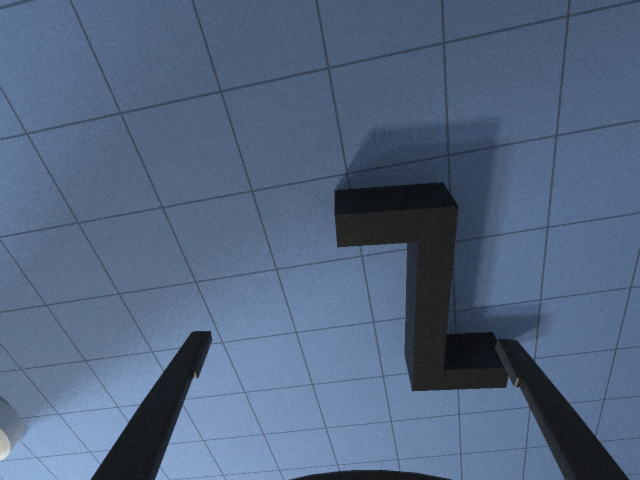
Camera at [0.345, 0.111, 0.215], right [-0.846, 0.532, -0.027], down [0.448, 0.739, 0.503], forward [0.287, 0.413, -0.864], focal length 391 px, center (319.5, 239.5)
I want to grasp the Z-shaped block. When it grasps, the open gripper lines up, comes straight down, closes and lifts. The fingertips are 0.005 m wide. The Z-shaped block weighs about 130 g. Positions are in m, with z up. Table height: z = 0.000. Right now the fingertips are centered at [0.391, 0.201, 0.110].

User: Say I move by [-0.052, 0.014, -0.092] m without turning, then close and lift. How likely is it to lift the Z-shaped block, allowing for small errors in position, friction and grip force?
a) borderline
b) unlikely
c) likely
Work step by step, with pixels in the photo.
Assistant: Open fingertips: [348, 194] and [538, 198]
Their height above the table: 0.018 m
Way in: clear.
The fingers overlap it by 0.014 m from their tips.
They only catch its edge, so the first finger pushes it aside.
Answer: b
